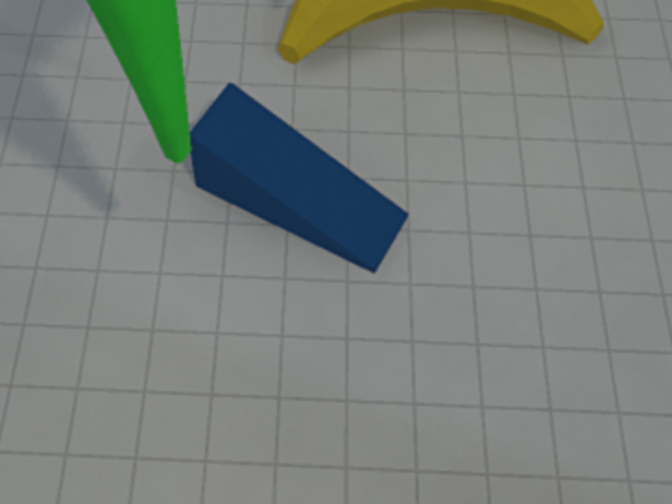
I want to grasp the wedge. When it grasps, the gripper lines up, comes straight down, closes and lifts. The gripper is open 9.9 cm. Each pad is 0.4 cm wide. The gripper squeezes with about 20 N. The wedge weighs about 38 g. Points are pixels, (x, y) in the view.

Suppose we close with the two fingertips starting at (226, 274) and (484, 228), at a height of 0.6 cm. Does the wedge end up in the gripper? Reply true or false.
false
